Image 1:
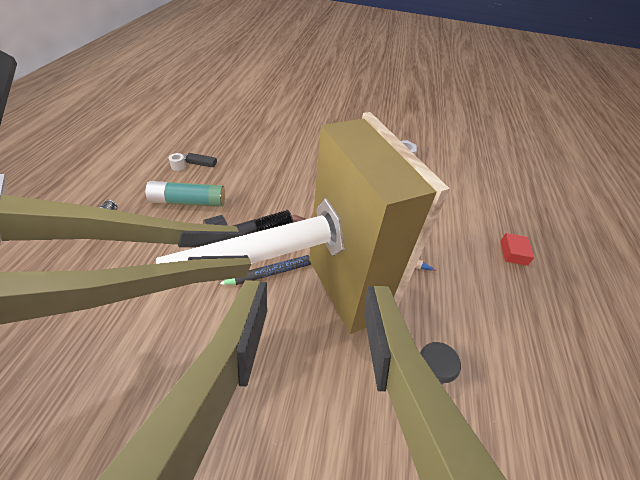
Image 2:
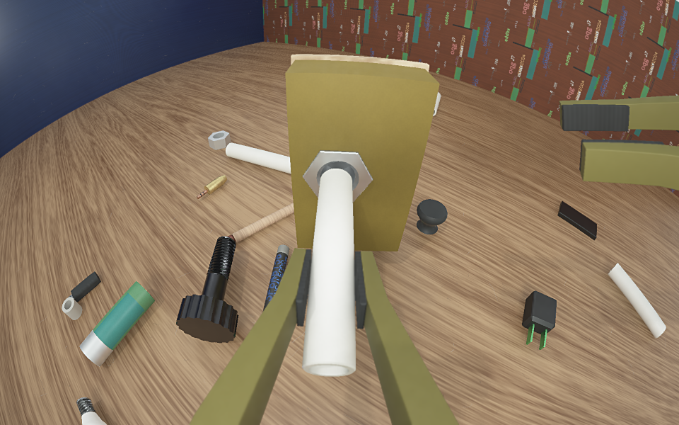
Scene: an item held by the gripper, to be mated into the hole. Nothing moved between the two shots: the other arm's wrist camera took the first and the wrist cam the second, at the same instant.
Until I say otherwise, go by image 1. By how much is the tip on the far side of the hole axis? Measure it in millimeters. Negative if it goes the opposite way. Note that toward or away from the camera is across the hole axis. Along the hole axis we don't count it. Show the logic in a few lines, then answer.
Image 1: tip at (324, 228), hole at (328, 228)
Image 2: tip at (336, 181), hole at (337, 178)
Let g be the gap along the axis, d the offset away from image 1's camera, and s the offset downward in image 1
s ≈ -0.3 mm
In image 1 it looks 2.2 mm out along the axis: 0.93 g + 0.36 d = 2.2
In image 2 it looks -0.8 mm across the axis (right is positive): -0.66 d + 0.75 s = -0.8
Solving: g = 2.0 mm, d = 0.9 mm
Answer: +0.9
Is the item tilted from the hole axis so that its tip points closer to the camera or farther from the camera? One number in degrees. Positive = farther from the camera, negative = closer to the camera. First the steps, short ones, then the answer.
If it were straight, the item would be seen about 69° from end-on
It's seen about 69° from end-on
Its tail end leans 69 - 69 = 0°
Answer: 0
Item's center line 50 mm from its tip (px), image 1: (248, 249)
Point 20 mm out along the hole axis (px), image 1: (299, 236)
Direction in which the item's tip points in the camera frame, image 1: [0.90, -0.25, 0.35]
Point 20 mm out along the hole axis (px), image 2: (336, 202)
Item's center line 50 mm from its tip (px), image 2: (333, 254)
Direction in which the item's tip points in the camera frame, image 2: [0.02, -0.68, 0.73]
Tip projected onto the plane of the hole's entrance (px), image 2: (336, 179)
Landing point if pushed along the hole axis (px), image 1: (327, 227)
